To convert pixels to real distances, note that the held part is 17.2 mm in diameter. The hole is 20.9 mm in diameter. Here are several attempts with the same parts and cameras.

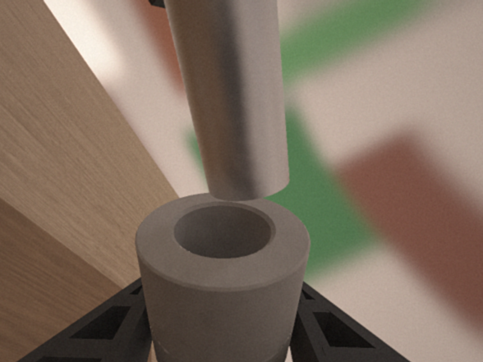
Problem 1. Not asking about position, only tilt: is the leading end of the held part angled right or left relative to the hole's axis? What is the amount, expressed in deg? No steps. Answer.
right, 11.5°
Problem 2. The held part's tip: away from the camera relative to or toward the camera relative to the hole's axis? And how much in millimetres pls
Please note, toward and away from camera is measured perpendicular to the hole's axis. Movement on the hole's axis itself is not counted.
away, 4.0 mm
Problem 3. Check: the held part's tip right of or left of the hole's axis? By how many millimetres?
right, 5.1 mm
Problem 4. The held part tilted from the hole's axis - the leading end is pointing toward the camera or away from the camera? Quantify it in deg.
away, 1.2°
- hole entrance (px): (222, 223)
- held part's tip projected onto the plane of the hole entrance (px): (245, 216)
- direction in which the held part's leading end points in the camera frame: [0.19, 0.89, 0.41]

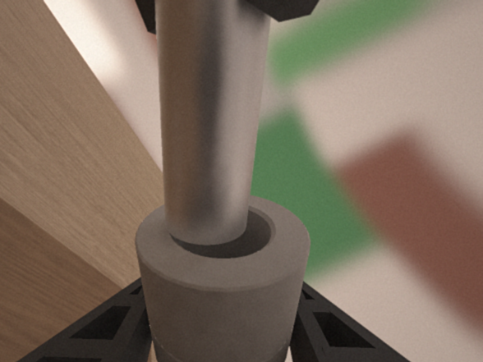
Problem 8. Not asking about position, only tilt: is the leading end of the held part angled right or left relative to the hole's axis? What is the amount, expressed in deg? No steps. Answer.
left, 2.8°
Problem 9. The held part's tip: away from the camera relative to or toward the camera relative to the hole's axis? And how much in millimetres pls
away, 0.1 mm
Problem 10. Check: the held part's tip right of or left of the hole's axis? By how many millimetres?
left, 3.5 mm
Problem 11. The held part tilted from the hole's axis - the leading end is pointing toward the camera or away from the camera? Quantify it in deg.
toward, 1.2°
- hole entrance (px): (222, 223)
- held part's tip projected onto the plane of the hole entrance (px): (206, 223)
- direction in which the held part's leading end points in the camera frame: [-0.06, 0.92, 0.39]

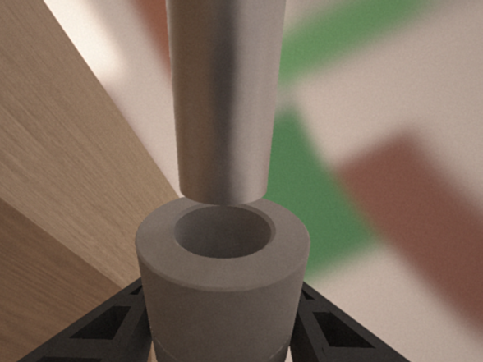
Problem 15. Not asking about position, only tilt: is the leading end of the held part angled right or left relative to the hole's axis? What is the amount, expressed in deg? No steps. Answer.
0.0°
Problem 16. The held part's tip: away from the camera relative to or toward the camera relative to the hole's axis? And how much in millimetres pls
0.0 mm
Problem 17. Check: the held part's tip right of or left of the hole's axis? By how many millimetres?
0.0 mm
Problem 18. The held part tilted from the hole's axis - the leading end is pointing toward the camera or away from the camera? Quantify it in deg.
0.0°
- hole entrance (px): (222, 223)
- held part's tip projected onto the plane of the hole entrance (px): (222, 223)
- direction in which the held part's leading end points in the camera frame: [-0.01, 0.91, 0.41]

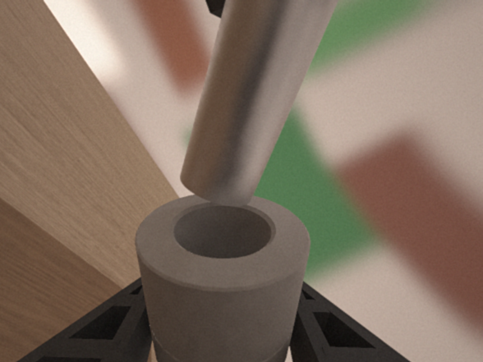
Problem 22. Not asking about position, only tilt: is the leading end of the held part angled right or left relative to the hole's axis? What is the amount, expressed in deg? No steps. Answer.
left, 17.5°
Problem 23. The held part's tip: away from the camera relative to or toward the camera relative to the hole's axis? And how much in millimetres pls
away, 6.5 mm
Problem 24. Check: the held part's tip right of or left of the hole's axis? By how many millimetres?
left, 1.4 mm
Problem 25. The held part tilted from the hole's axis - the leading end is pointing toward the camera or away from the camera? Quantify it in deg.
away, 2.2°
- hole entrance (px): (222, 223)
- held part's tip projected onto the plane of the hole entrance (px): (216, 209)
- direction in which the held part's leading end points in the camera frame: [-0.31, 0.85, 0.43]
